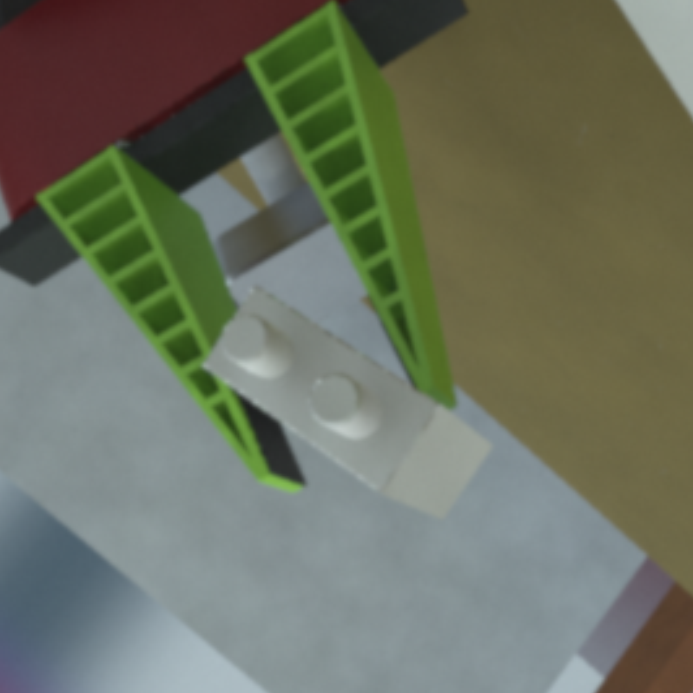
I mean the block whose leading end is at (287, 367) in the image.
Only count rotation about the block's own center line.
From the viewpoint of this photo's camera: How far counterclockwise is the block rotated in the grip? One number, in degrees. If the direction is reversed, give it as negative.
29
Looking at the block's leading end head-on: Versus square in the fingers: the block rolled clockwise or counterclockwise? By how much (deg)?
29 degrees counterclockwise
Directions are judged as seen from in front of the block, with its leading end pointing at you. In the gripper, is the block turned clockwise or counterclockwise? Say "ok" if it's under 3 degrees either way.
Counterclockwise
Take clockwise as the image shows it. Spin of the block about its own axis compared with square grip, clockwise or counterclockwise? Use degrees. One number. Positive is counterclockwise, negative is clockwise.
29
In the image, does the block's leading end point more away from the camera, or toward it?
Toward
